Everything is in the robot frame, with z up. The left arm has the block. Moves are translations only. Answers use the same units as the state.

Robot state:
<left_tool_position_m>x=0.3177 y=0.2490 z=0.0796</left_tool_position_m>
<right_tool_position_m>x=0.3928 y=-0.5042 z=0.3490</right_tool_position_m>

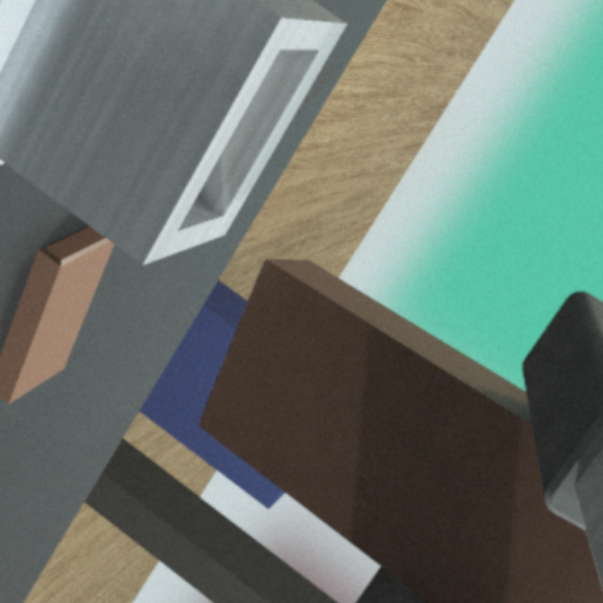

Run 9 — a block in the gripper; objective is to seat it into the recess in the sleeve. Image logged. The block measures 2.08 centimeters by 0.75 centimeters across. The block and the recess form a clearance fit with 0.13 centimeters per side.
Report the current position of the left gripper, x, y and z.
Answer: x=0.3177 y=0.2490 z=0.0796

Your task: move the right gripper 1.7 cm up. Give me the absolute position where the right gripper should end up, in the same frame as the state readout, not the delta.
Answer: x=0.3928 y=-0.5042 z=0.3660
